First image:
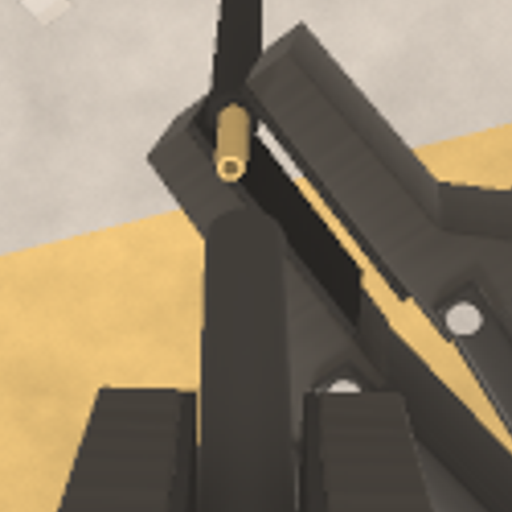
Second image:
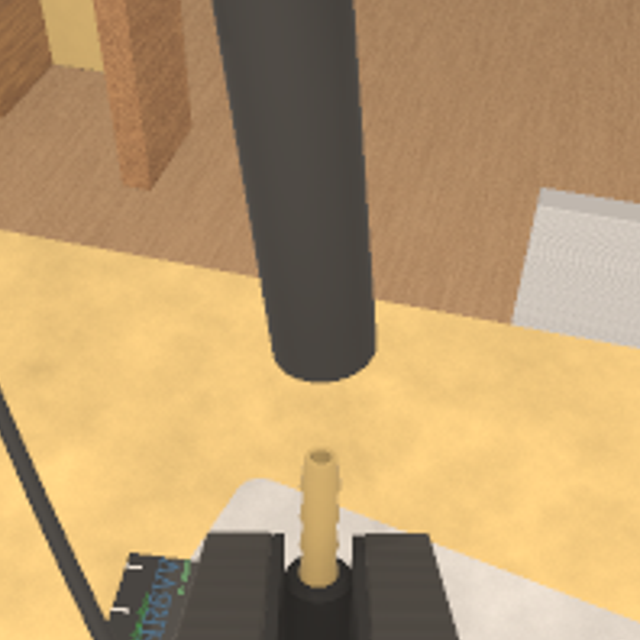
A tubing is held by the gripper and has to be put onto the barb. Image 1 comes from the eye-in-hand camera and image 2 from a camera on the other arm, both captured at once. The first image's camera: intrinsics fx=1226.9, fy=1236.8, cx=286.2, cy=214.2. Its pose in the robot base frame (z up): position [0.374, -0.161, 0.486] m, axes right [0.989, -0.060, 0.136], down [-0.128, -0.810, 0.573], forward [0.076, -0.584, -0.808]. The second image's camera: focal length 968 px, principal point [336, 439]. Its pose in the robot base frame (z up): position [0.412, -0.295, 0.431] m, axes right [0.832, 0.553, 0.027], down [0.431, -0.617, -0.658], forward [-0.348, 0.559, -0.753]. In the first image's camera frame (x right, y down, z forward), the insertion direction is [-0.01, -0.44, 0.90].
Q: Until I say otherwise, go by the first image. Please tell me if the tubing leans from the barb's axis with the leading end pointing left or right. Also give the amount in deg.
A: Left, 2°
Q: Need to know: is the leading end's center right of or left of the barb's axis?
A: Right
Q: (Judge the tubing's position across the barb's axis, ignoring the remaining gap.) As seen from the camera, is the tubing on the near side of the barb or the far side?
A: far
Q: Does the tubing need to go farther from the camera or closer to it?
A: Closer to the camera, by 2 mm.
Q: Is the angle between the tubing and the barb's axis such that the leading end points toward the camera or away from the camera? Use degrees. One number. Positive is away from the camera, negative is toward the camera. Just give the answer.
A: -11
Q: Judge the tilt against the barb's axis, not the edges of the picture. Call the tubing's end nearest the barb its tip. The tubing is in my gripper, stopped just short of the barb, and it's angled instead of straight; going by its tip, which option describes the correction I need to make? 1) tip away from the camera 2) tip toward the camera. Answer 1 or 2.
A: 1
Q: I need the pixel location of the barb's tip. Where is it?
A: [230, 168]
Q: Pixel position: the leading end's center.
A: [244, 238]
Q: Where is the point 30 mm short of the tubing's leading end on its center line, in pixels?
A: [245, 438]
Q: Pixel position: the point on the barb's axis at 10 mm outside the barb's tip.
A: [228, 203]
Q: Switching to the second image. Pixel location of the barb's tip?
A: [321, 457]
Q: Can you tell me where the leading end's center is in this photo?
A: [324, 349]
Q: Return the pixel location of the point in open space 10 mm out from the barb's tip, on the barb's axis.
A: [322, 370]
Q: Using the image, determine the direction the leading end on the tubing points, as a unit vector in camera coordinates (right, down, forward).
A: [0.08, 0.68, 0.73]
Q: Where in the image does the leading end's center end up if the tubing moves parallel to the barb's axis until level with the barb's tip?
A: [321, 476]
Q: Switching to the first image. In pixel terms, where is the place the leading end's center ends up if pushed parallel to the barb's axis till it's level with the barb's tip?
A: [246, 185]
